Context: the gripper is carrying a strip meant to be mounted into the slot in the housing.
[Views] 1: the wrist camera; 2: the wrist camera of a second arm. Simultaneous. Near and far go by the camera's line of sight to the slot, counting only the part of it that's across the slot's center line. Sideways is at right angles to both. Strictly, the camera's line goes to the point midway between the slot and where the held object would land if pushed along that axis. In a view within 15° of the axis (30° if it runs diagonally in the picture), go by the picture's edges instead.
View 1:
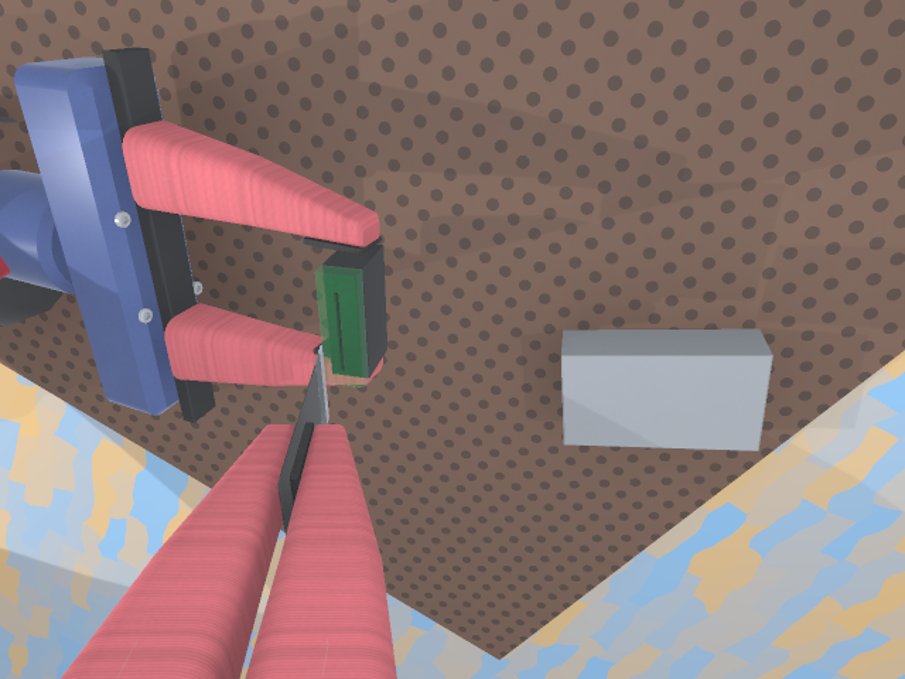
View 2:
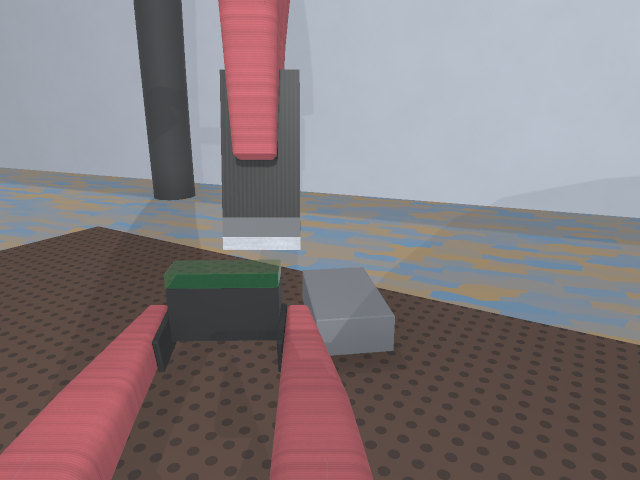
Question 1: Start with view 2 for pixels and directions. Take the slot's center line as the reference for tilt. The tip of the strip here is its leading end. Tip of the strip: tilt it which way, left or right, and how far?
3° to the right
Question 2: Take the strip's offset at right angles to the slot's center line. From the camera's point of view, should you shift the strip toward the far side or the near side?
The far side
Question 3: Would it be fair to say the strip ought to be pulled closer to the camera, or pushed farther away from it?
pushed
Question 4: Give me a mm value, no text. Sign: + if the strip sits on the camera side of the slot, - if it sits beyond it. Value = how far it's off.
4.8
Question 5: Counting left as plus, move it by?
11.9 mm
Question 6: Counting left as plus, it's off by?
-11.9 mm
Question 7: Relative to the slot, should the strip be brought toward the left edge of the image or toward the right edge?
It should be brought toward the left edge.
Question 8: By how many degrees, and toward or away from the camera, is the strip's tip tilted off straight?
14 degrees, toward the camera.
